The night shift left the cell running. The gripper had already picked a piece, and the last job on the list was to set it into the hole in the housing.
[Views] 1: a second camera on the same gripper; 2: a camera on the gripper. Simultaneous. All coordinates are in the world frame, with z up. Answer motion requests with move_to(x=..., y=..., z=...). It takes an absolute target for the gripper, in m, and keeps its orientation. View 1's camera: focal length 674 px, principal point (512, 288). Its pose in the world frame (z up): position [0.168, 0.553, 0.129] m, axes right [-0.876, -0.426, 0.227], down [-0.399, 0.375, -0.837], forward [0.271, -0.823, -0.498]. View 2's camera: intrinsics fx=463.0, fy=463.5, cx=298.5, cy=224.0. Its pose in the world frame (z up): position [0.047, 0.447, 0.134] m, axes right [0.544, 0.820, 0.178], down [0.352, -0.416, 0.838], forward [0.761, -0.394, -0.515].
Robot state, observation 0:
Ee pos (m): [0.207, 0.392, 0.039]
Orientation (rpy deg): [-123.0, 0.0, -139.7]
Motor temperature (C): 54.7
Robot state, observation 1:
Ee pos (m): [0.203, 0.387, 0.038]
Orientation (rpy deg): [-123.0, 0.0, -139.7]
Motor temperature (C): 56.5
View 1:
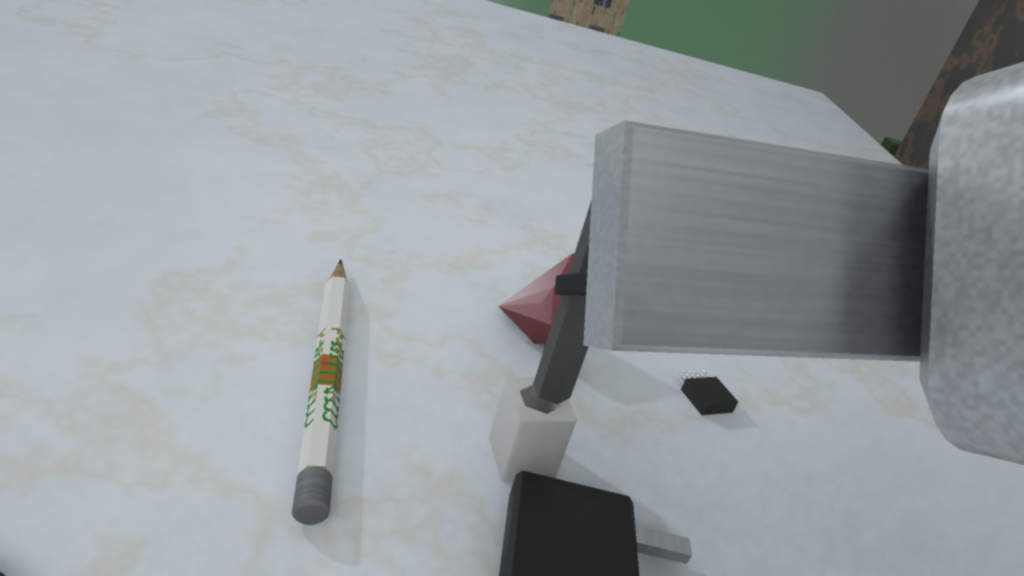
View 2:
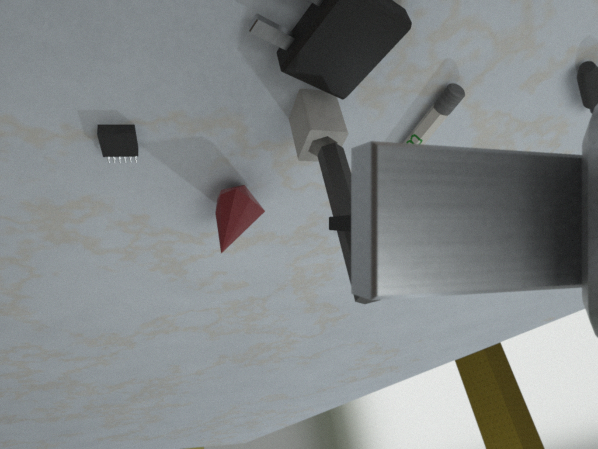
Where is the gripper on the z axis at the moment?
0.038
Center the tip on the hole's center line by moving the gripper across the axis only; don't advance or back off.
move_to(x=0.206, y=0.383, z=0.038)
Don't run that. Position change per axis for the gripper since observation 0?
[-0.004, -0.005, -0.001]
